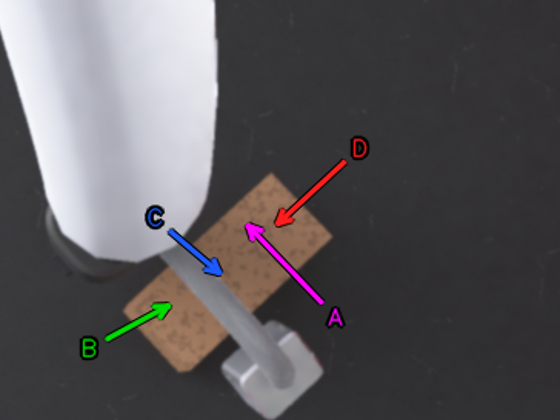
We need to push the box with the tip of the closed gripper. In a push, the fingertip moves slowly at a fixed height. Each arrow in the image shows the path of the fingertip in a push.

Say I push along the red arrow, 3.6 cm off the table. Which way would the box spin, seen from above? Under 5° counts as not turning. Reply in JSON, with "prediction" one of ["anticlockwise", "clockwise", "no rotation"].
{"prediction": "no rotation"}
